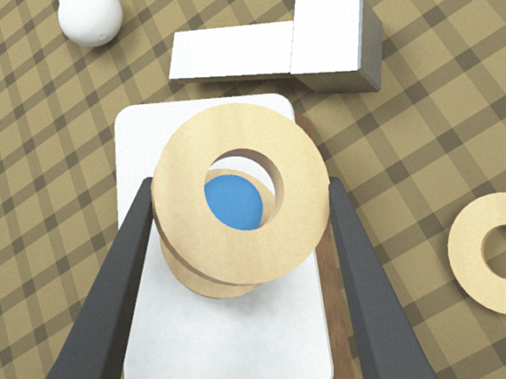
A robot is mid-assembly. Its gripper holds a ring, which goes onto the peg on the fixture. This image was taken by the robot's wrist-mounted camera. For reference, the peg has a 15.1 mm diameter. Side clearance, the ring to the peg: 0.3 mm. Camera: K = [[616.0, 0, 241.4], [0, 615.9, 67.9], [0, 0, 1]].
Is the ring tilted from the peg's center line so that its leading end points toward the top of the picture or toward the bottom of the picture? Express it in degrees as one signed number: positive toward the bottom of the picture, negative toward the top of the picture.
-1
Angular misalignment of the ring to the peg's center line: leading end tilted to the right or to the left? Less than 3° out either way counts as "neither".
Left
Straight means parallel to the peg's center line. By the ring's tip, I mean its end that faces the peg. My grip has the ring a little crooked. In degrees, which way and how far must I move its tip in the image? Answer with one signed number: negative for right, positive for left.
-8°
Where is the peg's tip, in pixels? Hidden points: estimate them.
(229, 207)
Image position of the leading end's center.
(237, 195)
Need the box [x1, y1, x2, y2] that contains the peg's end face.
[195, 174, 263, 242]
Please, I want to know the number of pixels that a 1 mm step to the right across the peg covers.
4.5
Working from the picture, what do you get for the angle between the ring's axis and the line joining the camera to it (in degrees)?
16°
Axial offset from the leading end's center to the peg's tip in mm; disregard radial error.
Hard to tell when looking along the axis: roughly 2 to 17 mm. A side view would help.
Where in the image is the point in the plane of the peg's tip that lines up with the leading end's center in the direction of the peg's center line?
(233, 208)
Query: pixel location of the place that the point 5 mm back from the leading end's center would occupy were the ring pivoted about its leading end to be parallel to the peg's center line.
(239, 189)
